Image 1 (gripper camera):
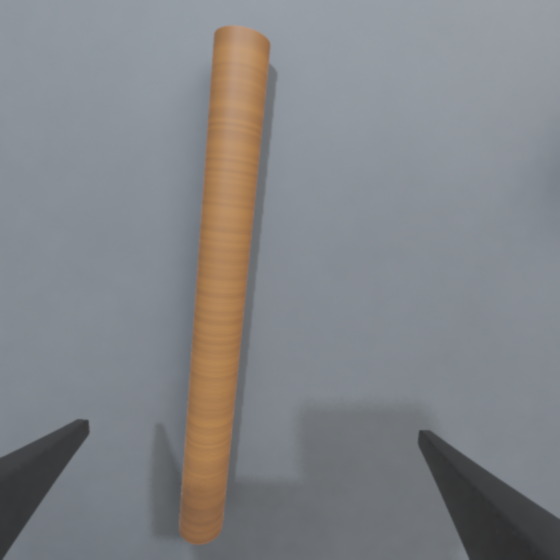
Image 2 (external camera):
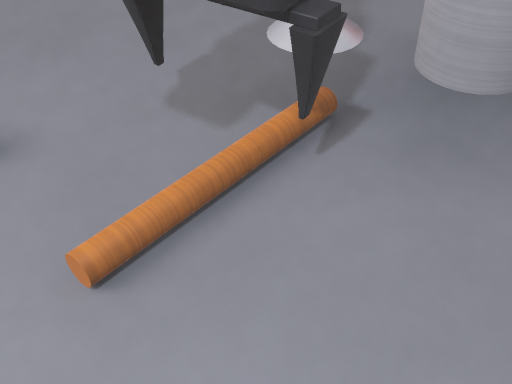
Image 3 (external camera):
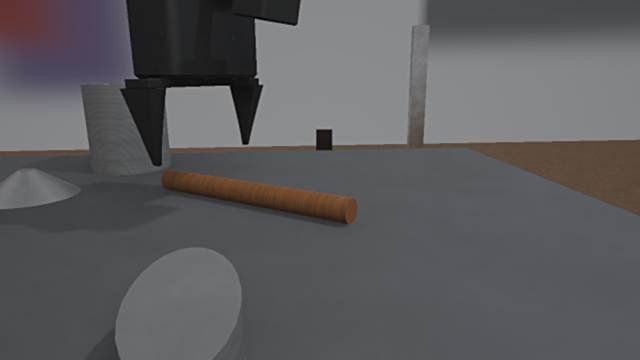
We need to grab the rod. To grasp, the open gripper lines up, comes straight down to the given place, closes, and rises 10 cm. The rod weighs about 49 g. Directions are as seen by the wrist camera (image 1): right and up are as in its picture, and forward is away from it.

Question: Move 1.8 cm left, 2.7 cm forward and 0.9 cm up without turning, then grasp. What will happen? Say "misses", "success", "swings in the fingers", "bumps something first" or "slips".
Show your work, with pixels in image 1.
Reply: Open fingertips: (80, 373) and (341, 381)
Their height above the table: 1.6 cm
Way in: clear.
The fingers overlap it by 0.3 cm from their tips.
They meet a corner or a slope.
That's too steep for friction to hold.
Answer: slips

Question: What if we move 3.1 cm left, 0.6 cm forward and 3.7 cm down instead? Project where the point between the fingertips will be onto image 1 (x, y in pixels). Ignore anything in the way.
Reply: (157, 538)
